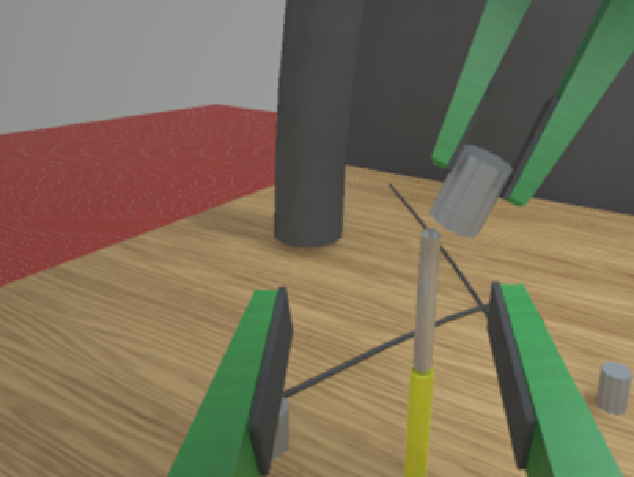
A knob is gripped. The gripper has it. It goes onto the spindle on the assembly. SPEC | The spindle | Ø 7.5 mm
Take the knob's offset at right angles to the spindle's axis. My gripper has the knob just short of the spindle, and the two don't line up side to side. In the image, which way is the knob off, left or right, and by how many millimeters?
Right, 7.1 mm

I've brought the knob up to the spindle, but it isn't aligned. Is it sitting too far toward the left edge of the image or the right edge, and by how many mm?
The right edge, 7.1 mm

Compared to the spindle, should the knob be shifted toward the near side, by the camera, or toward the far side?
Toward the far side, 35.9 mm.

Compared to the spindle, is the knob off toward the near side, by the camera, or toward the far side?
Toward the near side, 35.9 mm.

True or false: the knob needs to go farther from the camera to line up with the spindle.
True

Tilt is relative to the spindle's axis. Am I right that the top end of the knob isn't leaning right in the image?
No

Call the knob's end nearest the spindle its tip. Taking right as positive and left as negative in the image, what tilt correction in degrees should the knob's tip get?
22°

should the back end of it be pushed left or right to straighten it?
left
